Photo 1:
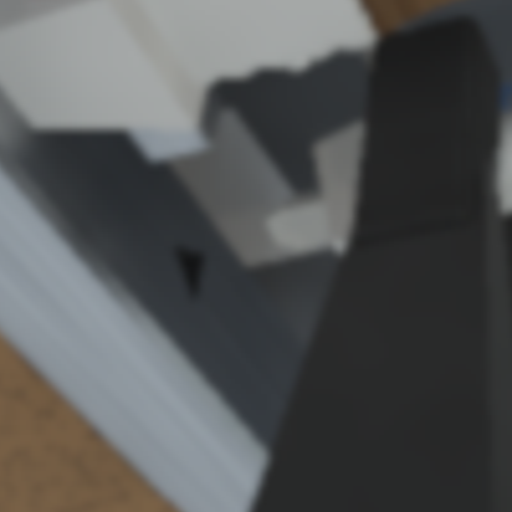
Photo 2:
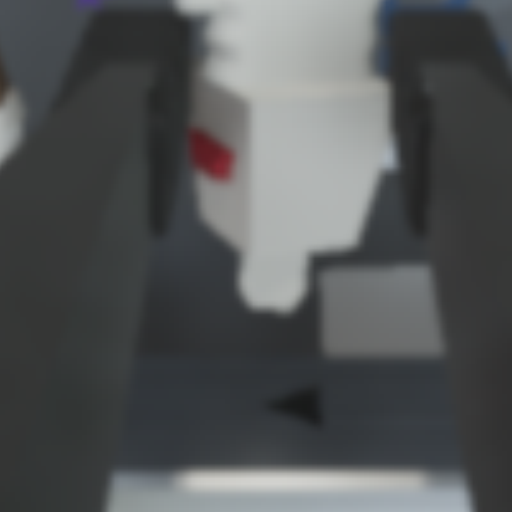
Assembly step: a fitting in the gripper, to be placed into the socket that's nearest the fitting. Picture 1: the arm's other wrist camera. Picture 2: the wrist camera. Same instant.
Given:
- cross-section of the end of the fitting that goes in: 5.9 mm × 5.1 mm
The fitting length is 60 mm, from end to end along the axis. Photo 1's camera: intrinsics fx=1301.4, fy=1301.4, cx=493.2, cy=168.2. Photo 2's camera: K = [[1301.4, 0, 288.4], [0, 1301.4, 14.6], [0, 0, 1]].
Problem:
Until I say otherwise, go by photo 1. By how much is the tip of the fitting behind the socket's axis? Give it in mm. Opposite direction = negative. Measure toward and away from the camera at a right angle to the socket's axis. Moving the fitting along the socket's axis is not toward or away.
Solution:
-1.1
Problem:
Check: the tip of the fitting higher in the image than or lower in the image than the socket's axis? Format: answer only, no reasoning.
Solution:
Higher
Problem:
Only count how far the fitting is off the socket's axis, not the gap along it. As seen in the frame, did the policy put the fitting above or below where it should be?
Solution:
Above
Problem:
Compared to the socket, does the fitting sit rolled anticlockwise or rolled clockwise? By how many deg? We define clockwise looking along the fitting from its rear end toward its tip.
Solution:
Anticlockwise, 27 deg
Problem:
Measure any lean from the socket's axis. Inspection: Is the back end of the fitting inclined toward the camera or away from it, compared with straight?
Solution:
The back end is inclined 9° away from the camera.
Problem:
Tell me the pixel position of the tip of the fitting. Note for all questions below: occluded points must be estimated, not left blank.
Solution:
(271, 224)
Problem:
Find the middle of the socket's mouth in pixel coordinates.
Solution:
(191, 268)
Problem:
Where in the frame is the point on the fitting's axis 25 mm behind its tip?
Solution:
(504, 164)
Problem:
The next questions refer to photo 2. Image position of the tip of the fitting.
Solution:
(271, 303)
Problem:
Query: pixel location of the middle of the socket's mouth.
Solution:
(299, 404)
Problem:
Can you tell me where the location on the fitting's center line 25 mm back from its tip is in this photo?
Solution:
(291, 46)
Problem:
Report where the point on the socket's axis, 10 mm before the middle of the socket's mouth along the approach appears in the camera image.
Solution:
(299, 314)
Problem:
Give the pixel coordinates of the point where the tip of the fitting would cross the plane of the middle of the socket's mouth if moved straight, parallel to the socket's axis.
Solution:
(272, 396)
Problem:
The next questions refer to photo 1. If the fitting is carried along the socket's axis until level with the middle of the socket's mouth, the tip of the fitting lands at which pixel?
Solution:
(181, 243)
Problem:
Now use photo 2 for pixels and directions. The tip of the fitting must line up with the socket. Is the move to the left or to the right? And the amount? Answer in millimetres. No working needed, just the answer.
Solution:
Right, 2.7 mm
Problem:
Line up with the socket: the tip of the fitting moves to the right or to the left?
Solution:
Right
